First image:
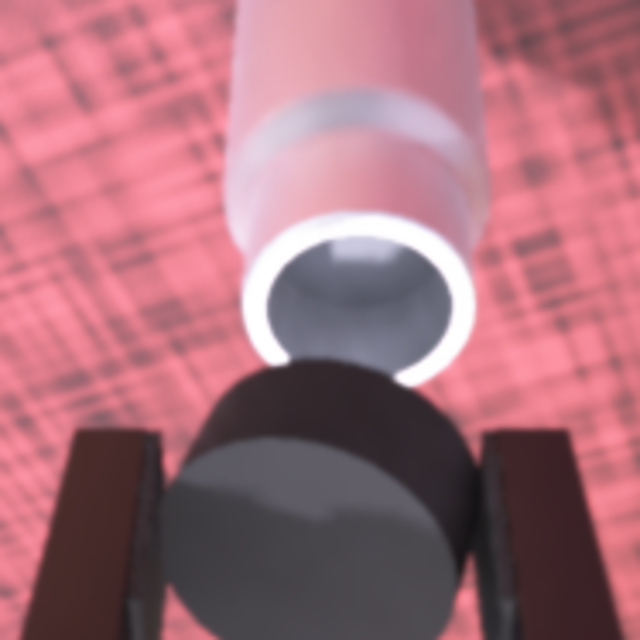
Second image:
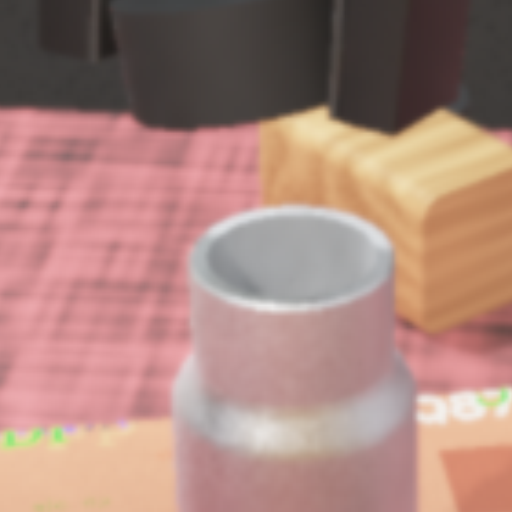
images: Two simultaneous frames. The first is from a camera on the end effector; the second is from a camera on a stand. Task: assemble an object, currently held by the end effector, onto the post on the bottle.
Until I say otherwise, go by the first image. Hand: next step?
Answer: Swing the object's rear end 14° right and 8° away from the camera, pivoting on its leading end. Move the object 2 mm right and 4 mm toward the camera. Then slide it straight on.
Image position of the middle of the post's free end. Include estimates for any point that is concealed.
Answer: (359, 310)
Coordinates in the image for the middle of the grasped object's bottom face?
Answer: (339, 481)
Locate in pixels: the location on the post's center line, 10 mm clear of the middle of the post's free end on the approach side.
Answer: (360, 370)
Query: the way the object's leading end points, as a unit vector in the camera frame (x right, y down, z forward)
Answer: [0.26, -0.62, 0.74]
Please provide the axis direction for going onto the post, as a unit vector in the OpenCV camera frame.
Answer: [0.01, -0.74, 0.67]
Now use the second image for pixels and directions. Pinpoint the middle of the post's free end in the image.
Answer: (291, 254)
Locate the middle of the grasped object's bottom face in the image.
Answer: (257, 96)
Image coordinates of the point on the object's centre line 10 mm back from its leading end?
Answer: (242, 15)
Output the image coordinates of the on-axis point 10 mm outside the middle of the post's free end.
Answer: (290, 184)
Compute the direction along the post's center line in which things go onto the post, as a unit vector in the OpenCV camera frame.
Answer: [0.01, 0.86, 0.50]
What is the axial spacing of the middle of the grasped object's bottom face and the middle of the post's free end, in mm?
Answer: 23 mm
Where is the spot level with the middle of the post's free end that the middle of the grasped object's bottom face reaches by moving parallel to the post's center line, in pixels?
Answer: (261, 263)
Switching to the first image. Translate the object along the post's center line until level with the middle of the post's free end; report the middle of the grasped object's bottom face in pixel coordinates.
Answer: (339, 336)
